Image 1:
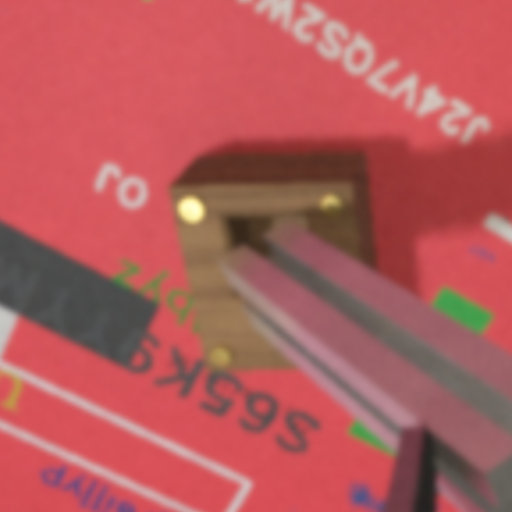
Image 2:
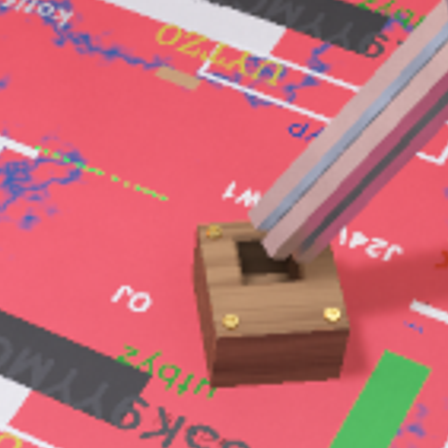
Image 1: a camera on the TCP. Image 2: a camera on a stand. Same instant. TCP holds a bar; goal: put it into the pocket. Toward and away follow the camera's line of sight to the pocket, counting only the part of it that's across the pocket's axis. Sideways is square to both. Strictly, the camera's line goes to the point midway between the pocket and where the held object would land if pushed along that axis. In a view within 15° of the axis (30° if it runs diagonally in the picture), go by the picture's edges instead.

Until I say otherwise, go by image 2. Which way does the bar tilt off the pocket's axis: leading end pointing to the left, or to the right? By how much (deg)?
left, 30°
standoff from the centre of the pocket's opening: 10.9 mm
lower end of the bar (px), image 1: (270, 274)
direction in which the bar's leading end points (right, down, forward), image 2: [-0.52, 0.54, 0.66]
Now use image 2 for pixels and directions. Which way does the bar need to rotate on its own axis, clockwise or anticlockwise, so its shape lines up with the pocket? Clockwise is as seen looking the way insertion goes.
clockwise
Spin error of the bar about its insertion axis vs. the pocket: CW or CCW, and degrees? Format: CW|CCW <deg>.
CCW 17
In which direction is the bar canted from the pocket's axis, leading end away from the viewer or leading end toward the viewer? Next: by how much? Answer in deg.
toward, 13°
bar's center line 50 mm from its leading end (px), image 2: (372, 138)
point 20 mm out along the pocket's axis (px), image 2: (274, 219)
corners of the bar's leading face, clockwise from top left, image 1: (217, 259), (288, 220), (320, 288), (253, 327)
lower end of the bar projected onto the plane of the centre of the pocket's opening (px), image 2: (275, 259)
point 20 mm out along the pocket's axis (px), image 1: (253, 286)
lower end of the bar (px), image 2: (278, 238)
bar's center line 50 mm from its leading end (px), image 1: (355, 337)
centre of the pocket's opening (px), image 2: (268, 258)
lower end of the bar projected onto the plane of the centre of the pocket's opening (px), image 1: (279, 258)
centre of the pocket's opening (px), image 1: (271, 255)
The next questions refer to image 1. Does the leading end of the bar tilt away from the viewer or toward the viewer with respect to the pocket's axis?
away
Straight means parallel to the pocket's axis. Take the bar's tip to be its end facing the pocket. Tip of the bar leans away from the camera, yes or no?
Yes
